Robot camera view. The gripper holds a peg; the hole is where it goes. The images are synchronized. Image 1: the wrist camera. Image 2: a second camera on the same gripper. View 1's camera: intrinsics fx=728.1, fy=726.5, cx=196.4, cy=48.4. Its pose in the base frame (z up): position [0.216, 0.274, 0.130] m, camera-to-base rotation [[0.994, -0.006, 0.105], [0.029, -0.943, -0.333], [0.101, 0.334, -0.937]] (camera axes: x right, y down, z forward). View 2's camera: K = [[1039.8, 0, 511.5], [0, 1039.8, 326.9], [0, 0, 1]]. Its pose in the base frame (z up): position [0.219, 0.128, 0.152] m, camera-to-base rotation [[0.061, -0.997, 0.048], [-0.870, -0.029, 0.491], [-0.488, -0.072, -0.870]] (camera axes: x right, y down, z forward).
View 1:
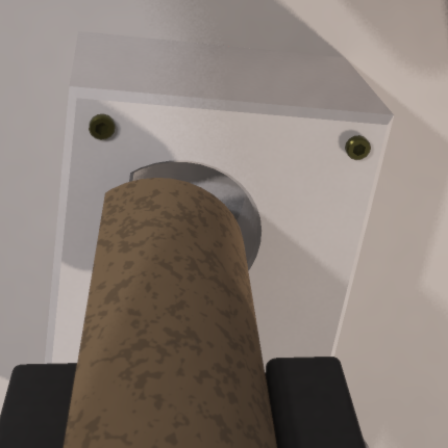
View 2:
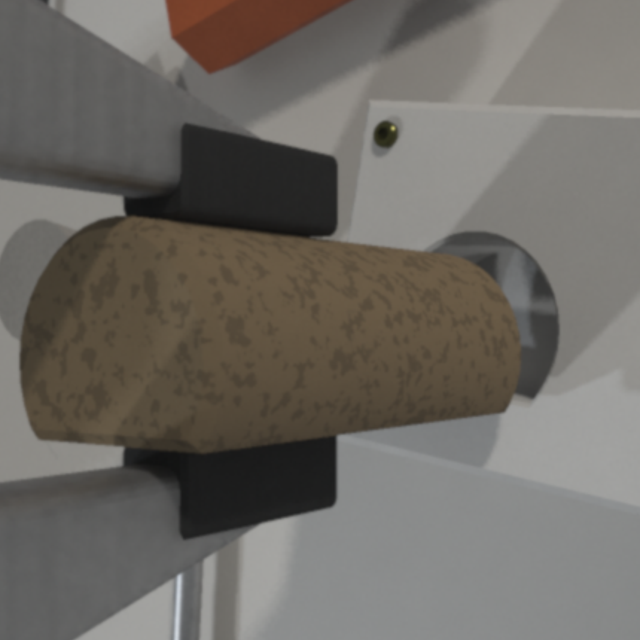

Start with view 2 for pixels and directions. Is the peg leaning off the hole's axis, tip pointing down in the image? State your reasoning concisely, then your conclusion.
Tip at [439, 352]
50 mm back along its center line: [147, 361]
If it were straight, that would be at [149, 326]
The difference has a component of 35.6 px down in the image
At about 10.55 px/mm, that's 35.6 / 10.55 = 3.4 mm
Its tail end leans asin(3.4 / 50) = 4° that way, so its tip points up in the image
So: no
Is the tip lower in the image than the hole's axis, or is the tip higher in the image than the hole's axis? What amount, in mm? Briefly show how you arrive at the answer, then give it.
Tip at [439, 352], hole at [467, 332]
Gap along the axis ≈ 4.8 mm
Pushed straight in, it lands at [458, 354]
Its miss has a component of 22.5 px down in the image
Scale that way ≈ 7.12 px/mm
Offset = 22.5 / 7.12 = 3.2 mm
So: 3.2 mm lower
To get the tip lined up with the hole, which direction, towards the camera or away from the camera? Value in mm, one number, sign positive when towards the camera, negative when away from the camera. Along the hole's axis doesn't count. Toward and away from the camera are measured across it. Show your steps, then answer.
View 2: tip at [439, 352], hole at [467, 332]
View 1: tip at [157, 249], hole at [175, 238]
Let g be the gap along the axis, d the offset away from view 2's camera, and s the offset downward in view 2
s ≈ 3.2 mm
In view 2 it looks 3.5 mm out along the axis: 0.53 g + 0.85 d - 0.02 s = 3.5
In view 1 it looks 1.3 mm out along the axis: 0.57 g - 0.81 d - 0.15 s = 1.3
Solving: g = 4.8 mm, d = 1.2 mm
So: 1.2
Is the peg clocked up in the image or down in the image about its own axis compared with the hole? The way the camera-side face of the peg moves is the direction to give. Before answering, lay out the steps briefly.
Across its tip, its midline runs from [439, 421] to [439, 284]
Matched to the hole, that would run from [431, 420] to [447, 284]
So it's rolled about 8° up in the image
So: up
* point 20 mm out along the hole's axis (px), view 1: [185, 321]
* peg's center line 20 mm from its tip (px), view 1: [155, 339]
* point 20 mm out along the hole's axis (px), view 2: [382, 322]
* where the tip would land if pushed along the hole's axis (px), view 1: [156, 232]
